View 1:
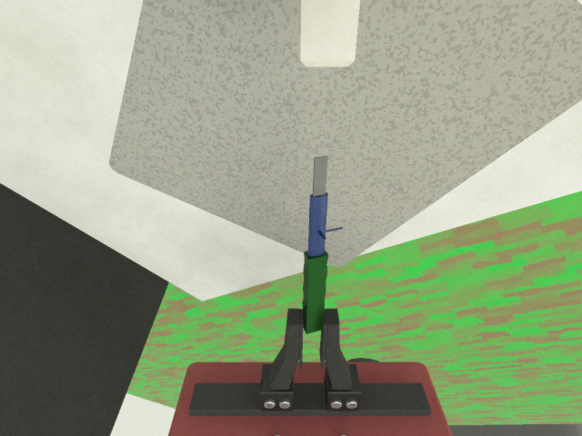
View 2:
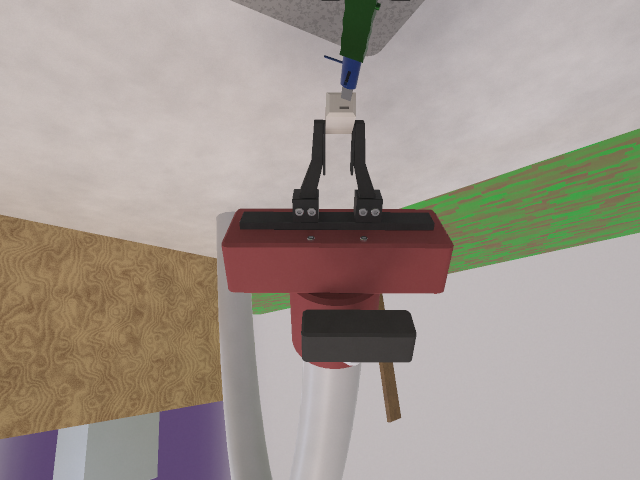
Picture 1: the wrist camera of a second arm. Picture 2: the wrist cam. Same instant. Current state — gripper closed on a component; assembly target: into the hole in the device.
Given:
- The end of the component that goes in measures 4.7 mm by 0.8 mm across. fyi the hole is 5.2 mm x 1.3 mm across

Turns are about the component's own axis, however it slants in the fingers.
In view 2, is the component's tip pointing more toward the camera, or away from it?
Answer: Away

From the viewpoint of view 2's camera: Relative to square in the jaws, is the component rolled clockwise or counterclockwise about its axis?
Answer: Clockwise

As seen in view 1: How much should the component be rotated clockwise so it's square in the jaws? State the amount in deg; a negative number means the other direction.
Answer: 19

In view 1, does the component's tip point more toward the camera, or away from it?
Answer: Toward
